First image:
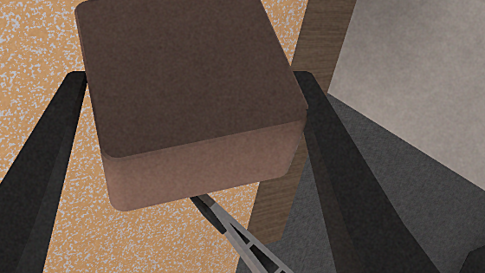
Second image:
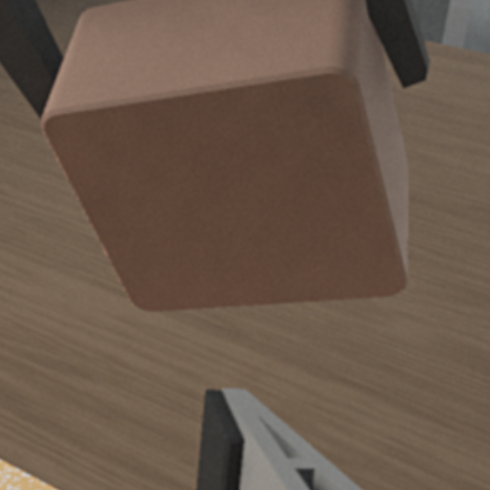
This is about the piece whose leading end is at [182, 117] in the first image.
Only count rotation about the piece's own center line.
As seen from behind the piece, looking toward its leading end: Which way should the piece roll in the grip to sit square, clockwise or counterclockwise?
Clockwise
